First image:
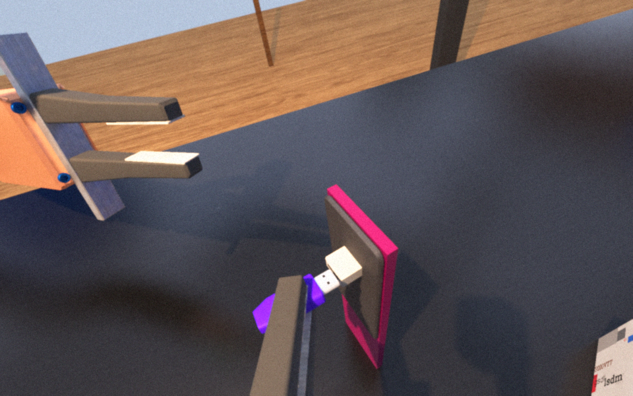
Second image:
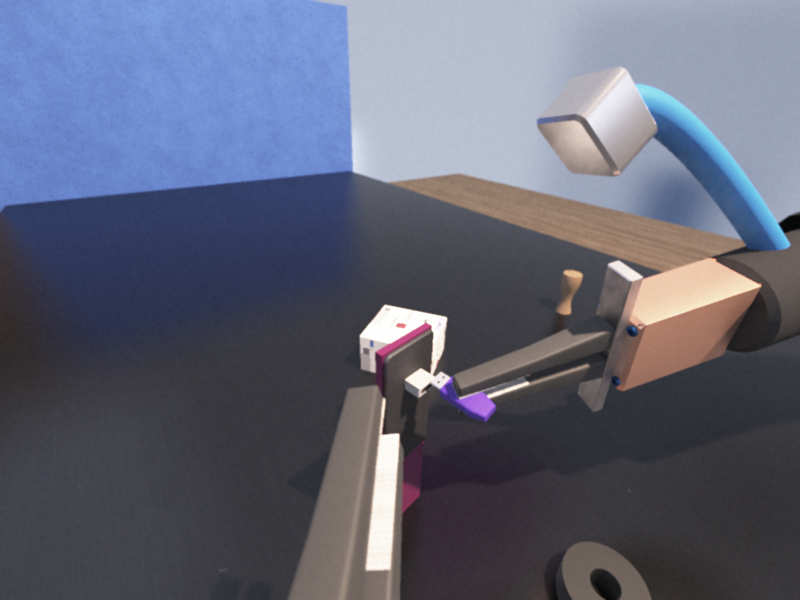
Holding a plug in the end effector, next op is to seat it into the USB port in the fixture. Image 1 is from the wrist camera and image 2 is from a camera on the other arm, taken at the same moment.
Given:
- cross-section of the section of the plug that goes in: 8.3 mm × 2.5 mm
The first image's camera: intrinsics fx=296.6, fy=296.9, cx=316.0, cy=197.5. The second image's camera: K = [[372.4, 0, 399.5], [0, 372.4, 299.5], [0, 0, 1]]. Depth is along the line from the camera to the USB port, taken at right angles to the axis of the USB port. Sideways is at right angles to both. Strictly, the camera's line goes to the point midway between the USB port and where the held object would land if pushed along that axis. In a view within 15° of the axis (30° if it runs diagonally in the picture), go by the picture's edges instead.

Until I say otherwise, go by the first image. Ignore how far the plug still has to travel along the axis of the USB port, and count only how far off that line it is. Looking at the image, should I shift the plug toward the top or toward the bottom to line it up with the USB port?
Shift it toward the top of the image.
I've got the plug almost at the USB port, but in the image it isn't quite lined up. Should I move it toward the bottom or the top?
top
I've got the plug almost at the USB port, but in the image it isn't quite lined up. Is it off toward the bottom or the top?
bottom
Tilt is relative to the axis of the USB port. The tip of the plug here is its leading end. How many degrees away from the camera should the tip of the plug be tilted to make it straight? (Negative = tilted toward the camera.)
2°
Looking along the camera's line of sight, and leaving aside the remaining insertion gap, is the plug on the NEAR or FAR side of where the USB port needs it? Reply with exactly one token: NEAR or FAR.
NEAR
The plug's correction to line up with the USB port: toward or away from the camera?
Away
